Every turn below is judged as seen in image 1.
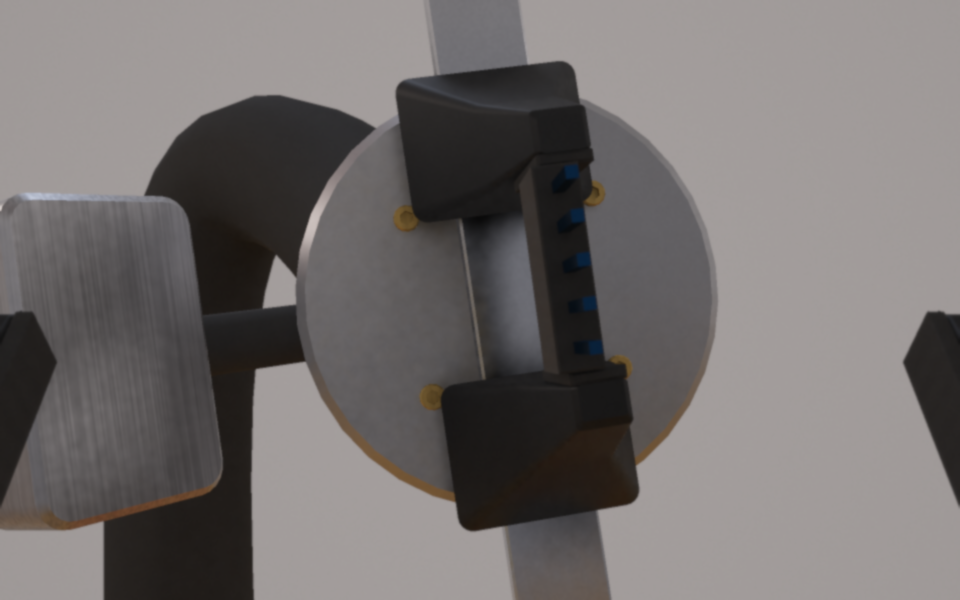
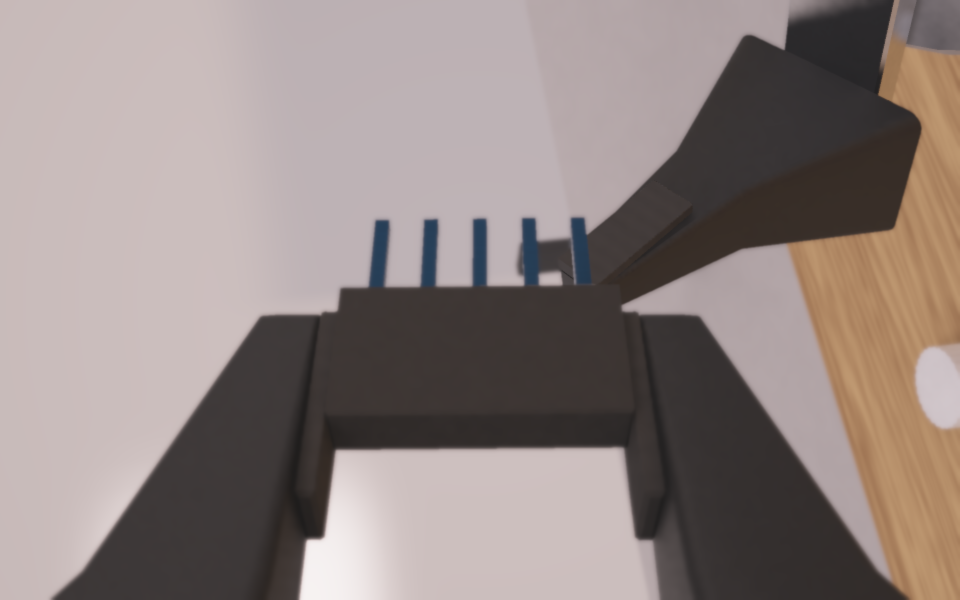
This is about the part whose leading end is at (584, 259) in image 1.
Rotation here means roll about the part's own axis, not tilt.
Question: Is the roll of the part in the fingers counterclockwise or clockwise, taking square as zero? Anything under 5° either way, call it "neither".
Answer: neither
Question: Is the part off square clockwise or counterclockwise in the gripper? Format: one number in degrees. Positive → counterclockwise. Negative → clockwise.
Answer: -1
